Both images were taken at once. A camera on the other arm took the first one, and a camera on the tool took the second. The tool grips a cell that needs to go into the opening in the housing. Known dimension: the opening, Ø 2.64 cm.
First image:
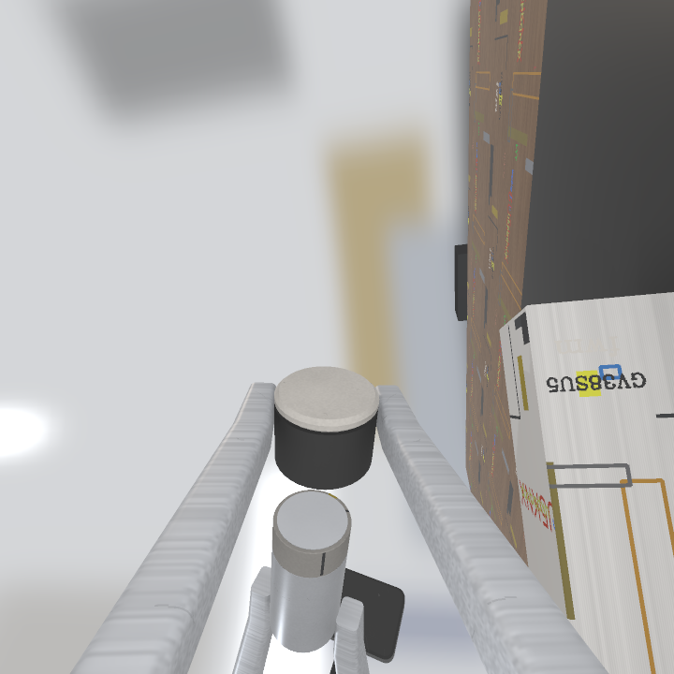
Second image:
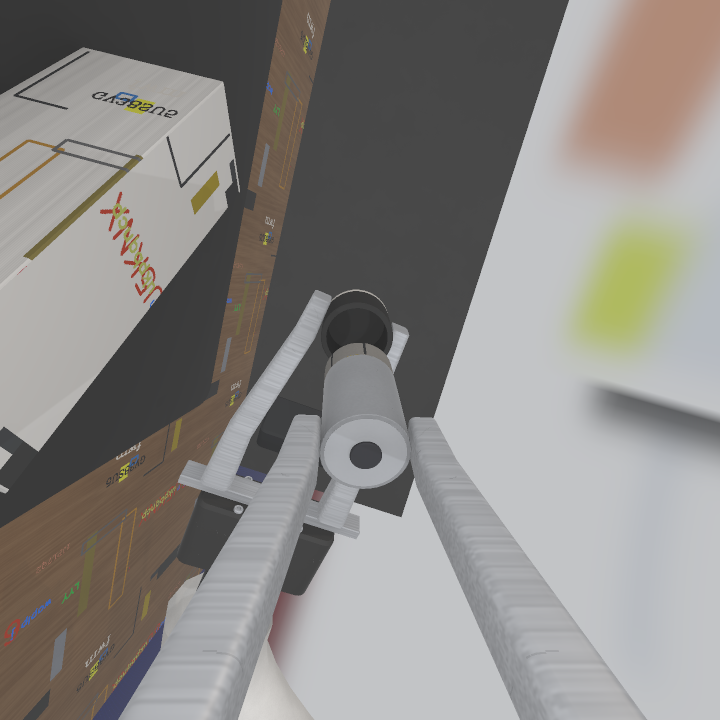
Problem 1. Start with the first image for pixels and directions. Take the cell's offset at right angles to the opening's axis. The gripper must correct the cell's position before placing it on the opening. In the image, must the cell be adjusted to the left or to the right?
To the right
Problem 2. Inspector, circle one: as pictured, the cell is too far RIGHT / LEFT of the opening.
Left
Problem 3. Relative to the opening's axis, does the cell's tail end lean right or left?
Left
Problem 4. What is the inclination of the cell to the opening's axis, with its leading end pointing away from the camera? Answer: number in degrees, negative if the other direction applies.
+2
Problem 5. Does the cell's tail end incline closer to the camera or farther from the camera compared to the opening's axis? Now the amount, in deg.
Closer, 2 deg
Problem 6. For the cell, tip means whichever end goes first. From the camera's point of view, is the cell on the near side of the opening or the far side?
The near side.
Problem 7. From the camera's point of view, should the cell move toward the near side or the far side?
Toward the far side.
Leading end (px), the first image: (312, 518)
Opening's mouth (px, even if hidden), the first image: (323, 453)
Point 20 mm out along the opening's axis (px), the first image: (320, 499)
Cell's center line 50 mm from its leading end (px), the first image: (303, 615)
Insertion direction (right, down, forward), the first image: [0.06, -0.91, -0.42]
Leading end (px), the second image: (358, 373)
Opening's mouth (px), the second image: (357, 337)
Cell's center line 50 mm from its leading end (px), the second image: (365, 453)
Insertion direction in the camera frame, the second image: [-0.03, -0.39, 0.92]
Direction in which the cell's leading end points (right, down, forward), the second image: [-0.04, -0.43, 0.90]
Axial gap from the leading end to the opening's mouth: 22 mm
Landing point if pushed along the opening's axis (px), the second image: (357, 351)
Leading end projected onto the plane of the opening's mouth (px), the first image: (315, 466)
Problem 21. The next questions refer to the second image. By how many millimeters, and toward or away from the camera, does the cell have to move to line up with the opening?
6 mm toward the camera.
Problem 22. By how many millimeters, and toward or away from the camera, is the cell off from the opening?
6 mm away from the camera.
